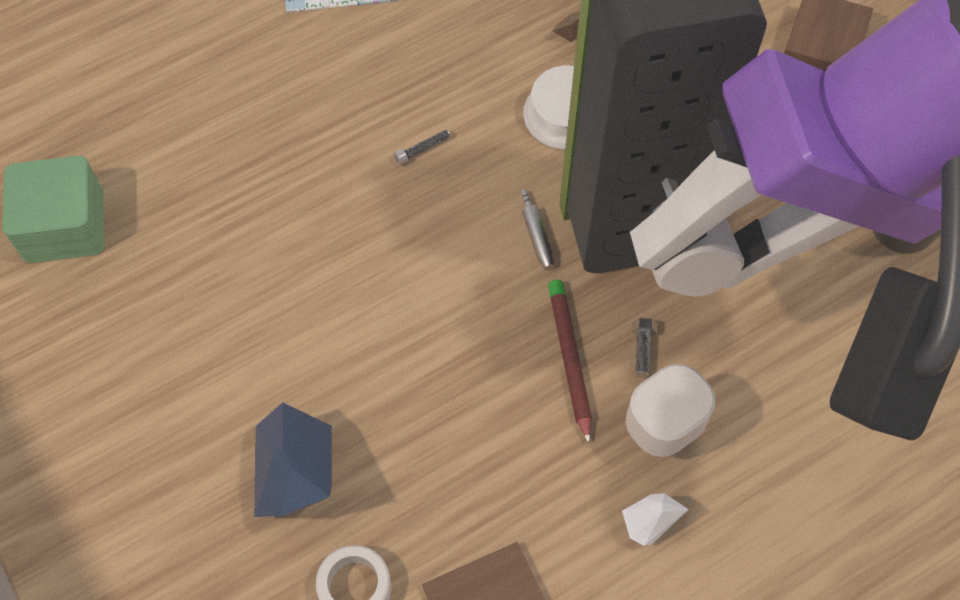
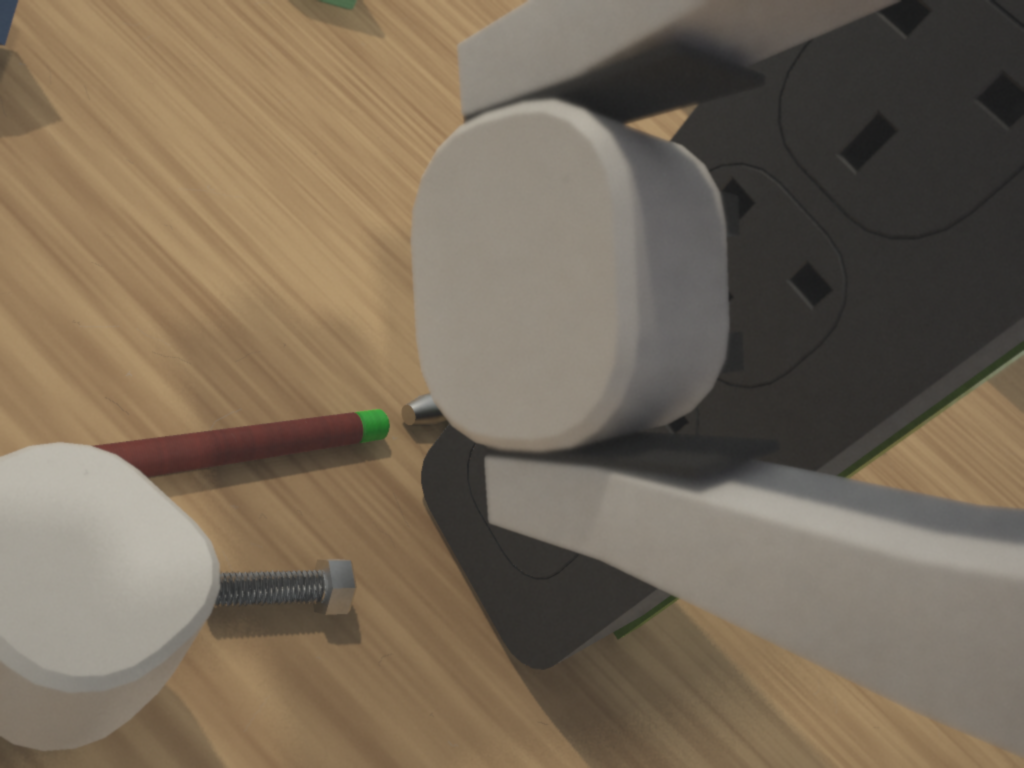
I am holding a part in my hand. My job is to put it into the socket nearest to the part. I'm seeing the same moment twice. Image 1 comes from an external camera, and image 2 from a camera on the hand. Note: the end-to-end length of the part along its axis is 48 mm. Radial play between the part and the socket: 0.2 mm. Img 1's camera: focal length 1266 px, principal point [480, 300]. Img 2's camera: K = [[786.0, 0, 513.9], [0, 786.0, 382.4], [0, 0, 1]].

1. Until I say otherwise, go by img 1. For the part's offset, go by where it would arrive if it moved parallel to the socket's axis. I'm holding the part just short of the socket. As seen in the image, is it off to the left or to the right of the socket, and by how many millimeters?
To the right, 1 mm
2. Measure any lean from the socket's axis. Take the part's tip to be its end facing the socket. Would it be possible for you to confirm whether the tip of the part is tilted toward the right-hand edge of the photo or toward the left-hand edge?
It is tilted toward the left-hand edge.
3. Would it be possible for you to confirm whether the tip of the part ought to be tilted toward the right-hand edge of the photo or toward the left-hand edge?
It ought to be tilted toward the right-hand edge.
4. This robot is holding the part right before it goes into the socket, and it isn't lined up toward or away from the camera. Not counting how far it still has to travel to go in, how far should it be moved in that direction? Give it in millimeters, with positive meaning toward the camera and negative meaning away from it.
+1 mm
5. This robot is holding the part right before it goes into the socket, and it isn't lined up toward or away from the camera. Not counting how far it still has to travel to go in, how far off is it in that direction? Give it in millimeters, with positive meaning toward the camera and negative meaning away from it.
-1 mm
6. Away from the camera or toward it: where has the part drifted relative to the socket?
Away from it
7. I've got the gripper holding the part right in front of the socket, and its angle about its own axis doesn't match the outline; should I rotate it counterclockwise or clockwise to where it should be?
Rotate it 39° counterclockwise.
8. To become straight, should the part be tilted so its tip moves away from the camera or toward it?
It should be tilted so its tip moves toward the camera.
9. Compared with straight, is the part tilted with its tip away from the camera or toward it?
It's tilted with its tip away from the camera.
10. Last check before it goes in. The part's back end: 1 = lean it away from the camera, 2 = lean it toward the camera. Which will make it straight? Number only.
1
